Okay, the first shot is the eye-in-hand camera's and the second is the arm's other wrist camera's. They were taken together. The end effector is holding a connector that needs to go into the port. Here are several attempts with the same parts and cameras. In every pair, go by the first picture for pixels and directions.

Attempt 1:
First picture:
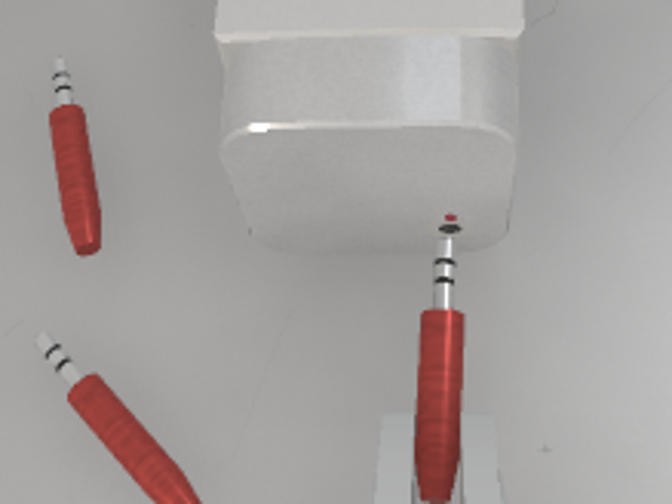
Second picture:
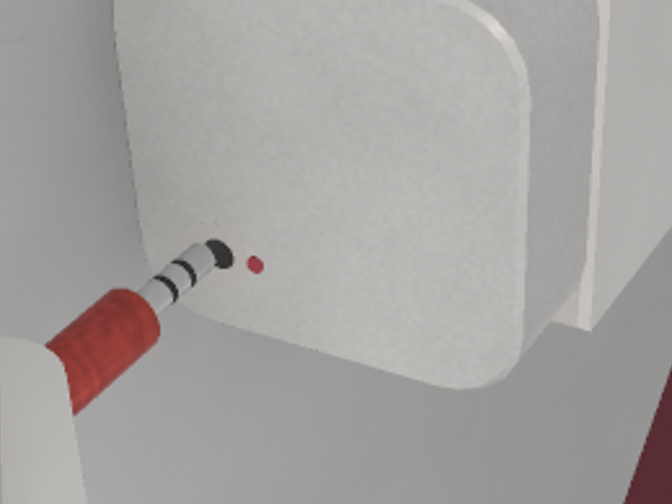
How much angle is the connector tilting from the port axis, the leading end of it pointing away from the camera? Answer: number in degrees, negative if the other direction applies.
-1
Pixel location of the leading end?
(445, 239)
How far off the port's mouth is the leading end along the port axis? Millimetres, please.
1.7 mm

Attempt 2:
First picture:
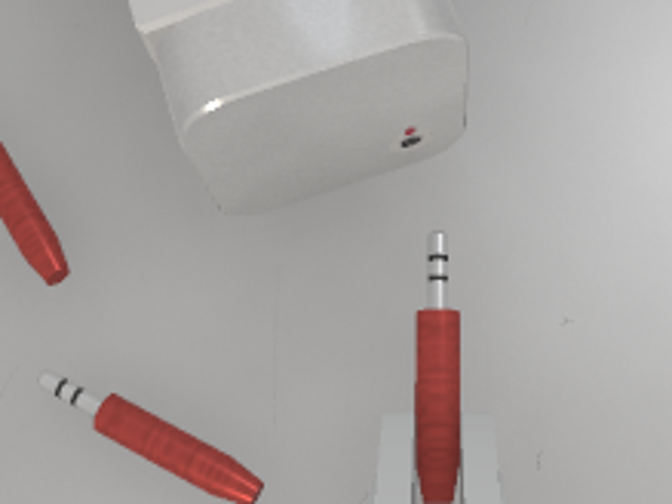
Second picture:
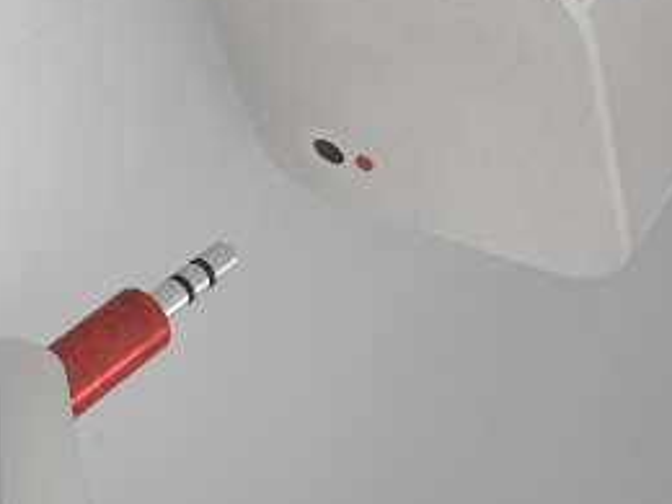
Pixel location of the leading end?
(437, 233)
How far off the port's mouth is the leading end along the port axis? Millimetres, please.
16.9 mm

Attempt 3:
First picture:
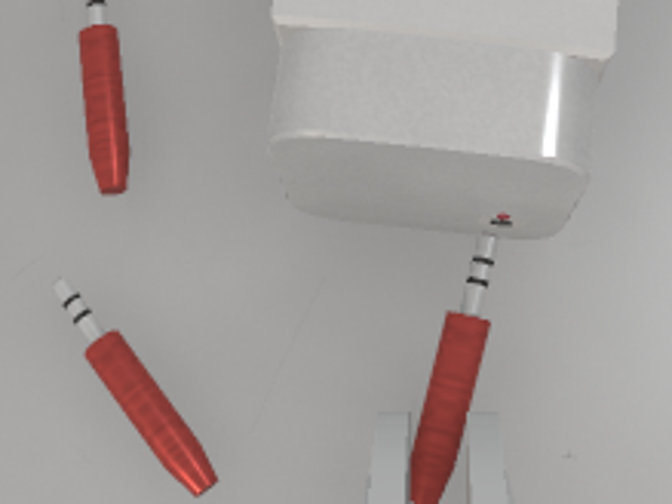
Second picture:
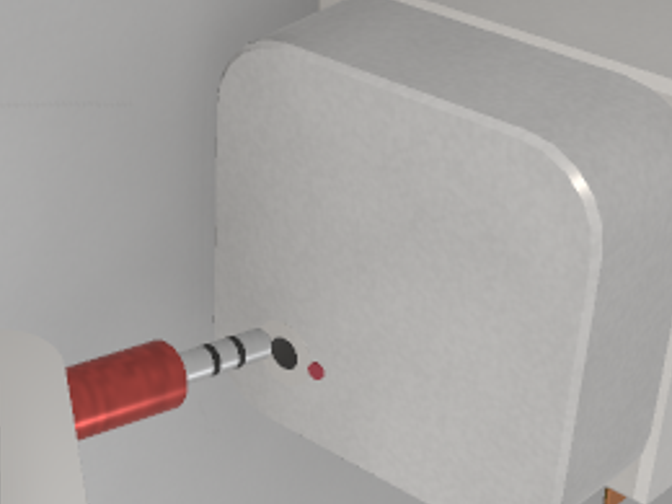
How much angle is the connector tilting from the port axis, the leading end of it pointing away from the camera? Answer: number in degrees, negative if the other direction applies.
-6
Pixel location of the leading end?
(489, 234)
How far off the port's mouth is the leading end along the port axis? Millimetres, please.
1.8 mm
